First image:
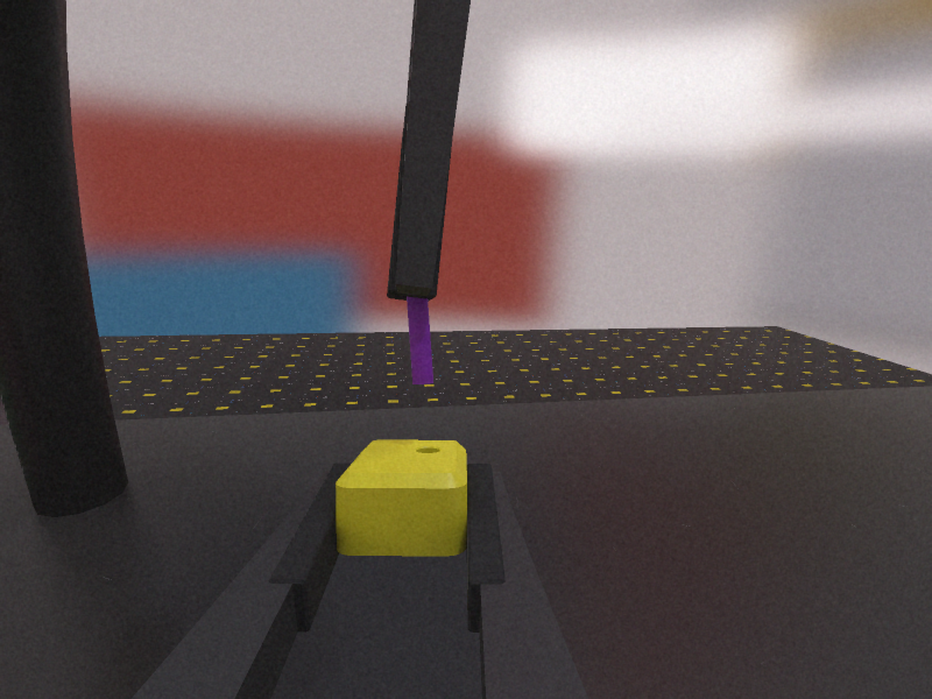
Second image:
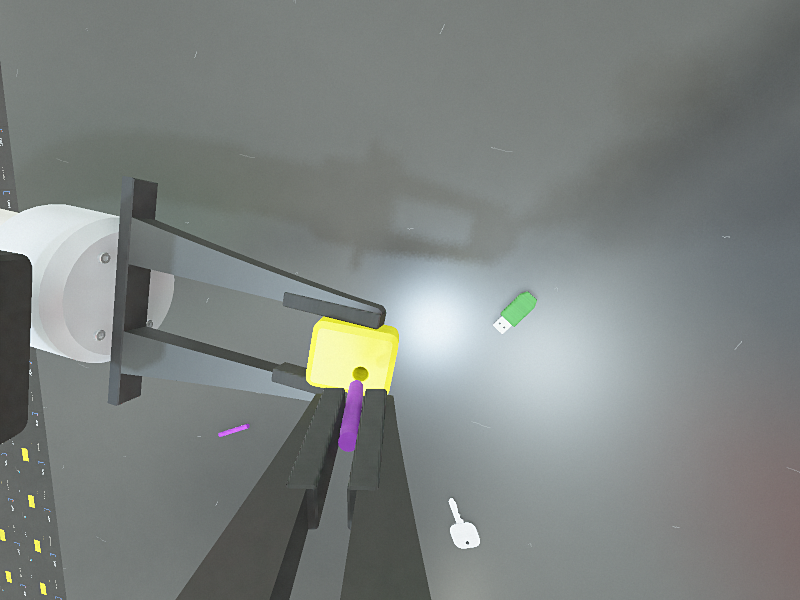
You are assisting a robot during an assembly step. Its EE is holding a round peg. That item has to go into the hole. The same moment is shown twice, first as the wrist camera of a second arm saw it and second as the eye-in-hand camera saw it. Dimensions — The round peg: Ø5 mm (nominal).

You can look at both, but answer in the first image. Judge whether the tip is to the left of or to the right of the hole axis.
Left

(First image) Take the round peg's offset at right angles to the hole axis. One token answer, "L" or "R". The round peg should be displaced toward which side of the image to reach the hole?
R

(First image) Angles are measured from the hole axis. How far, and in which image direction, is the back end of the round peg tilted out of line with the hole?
4° to the left

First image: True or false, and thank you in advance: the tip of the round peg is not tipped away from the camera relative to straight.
True
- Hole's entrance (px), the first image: [428, 449]
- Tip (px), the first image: [423, 383]
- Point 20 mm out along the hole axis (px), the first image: [428, 366]
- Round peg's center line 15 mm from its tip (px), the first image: [418, 320]
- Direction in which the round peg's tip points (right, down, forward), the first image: [0.07, 1.00, 0.01]
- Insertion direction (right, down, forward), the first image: [-0.01, 1.00, 0.06]
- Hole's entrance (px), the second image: [360, 374]
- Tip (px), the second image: [356, 387]
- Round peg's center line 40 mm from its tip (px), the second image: [349, 438]
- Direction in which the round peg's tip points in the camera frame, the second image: [-0.06, -0.13, 0.99]
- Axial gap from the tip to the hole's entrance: 16 mm
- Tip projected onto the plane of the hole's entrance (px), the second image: [360, 371]
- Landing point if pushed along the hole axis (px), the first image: [423, 449]
